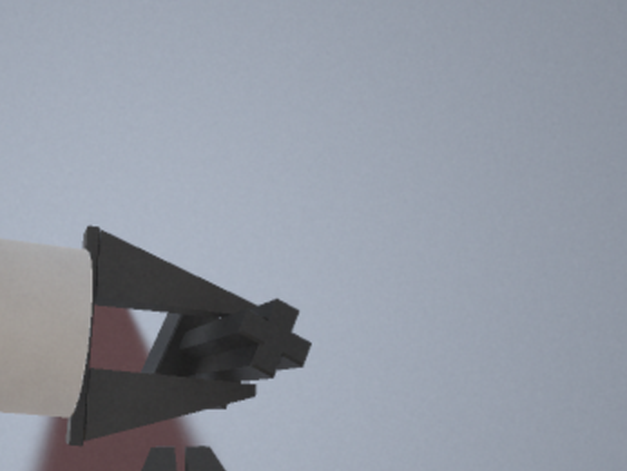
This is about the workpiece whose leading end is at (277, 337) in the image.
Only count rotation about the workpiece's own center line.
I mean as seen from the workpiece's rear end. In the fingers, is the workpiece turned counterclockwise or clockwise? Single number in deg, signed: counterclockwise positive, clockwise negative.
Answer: 21
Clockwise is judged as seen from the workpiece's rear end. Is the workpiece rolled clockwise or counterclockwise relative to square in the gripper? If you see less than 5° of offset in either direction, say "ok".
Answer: Counterclockwise
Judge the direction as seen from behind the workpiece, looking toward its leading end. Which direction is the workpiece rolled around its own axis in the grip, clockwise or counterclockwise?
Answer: Counterclockwise
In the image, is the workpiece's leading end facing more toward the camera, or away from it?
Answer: Toward
